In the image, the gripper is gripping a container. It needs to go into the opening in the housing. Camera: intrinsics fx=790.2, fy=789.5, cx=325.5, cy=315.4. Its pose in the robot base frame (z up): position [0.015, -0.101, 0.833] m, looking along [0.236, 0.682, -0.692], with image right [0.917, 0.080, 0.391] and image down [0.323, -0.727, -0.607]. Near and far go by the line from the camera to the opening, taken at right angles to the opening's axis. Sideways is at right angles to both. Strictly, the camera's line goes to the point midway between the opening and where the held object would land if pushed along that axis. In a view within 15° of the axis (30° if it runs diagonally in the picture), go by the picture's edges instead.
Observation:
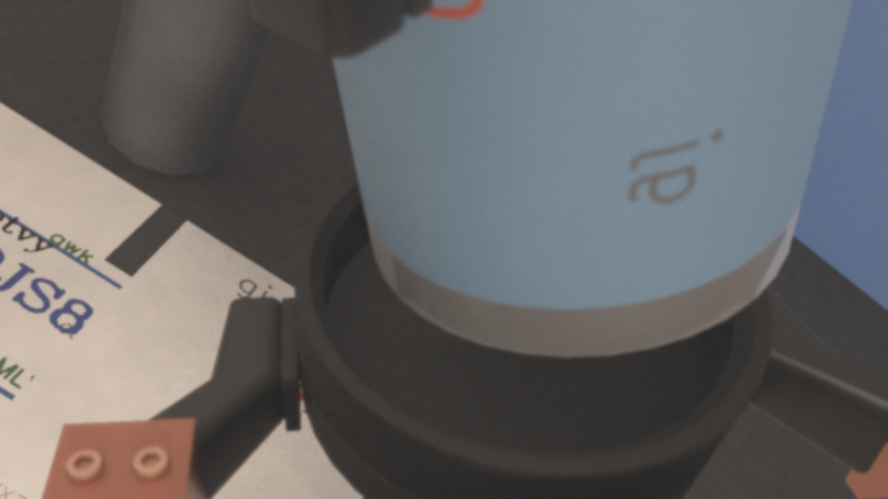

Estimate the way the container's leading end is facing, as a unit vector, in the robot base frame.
[0.57, -0.04, -0.82]
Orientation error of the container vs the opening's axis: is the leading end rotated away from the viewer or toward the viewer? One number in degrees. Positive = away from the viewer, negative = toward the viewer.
-1
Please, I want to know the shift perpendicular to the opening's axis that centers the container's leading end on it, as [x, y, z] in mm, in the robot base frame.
[-4.8, -4.5, -2.3]
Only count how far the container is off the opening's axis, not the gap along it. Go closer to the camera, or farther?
Closer.
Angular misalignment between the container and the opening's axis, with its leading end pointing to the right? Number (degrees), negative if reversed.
12
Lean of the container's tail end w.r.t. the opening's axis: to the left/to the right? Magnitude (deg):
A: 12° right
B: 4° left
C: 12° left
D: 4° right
C
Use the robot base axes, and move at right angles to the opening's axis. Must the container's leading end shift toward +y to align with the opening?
no
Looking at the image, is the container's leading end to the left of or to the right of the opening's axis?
right
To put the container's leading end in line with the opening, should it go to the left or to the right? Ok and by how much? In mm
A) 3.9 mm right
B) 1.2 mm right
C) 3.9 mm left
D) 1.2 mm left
C
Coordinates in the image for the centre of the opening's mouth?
(524, 270)
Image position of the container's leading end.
(567, 222)
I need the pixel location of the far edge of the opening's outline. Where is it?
(558, 153)
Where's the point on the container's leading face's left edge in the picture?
(396, 212)
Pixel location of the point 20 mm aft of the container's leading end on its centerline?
(567, 95)
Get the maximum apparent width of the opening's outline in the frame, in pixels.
419
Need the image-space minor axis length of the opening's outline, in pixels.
288
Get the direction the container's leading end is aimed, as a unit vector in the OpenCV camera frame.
[0.20, 0.71, 0.67]
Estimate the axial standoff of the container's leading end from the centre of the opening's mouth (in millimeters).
5.4
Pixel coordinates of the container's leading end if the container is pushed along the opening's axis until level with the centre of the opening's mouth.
(559, 250)
